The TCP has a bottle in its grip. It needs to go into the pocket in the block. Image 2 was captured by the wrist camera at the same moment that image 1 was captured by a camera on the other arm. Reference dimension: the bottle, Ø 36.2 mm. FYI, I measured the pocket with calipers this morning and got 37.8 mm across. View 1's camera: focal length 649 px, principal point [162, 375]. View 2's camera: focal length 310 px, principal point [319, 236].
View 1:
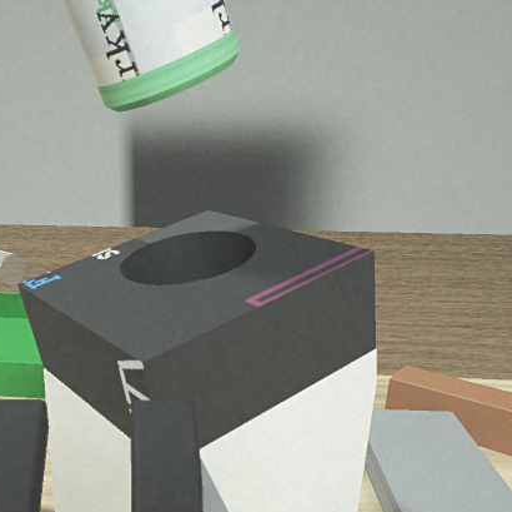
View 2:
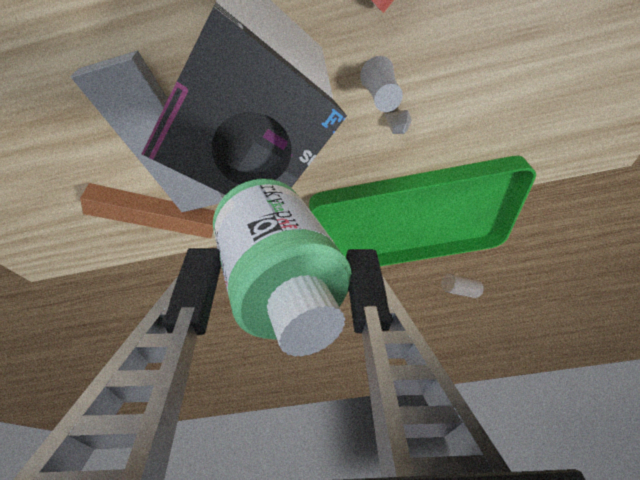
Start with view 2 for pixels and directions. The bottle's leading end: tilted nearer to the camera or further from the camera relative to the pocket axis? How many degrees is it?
further, 5°
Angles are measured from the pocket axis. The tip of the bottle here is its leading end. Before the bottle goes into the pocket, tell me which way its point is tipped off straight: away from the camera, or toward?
Away
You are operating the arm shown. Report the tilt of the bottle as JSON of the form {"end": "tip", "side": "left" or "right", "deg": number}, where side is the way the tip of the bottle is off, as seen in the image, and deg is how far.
{"end": "tip", "side": "left", "deg": 10}
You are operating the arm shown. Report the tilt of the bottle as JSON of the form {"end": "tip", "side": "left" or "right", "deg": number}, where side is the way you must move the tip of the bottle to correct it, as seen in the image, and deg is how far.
{"end": "tip", "side": "right", "deg": 10}
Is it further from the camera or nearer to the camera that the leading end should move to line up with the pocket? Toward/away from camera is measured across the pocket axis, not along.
nearer
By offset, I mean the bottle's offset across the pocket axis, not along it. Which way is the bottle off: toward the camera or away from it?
Away from the camera, 9.6 mm.
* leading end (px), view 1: [173, 84]
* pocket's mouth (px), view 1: [187, 255]
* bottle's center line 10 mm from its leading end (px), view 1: [159, 43]
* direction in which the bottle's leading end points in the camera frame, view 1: [0.36, 0.79, 0.49]
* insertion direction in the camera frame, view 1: [0.18, 0.85, 0.50]
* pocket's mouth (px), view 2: [252, 152]
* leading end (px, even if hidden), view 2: [259, 219]
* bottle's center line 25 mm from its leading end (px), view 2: [277, 256]
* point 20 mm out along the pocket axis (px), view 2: [255, 171]
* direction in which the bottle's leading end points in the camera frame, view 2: [-0.38, -0.54, 0.75]
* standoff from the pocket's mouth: 42.0 mm
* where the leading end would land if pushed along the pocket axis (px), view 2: [253, 170]
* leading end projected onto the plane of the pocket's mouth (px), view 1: [198, 242]
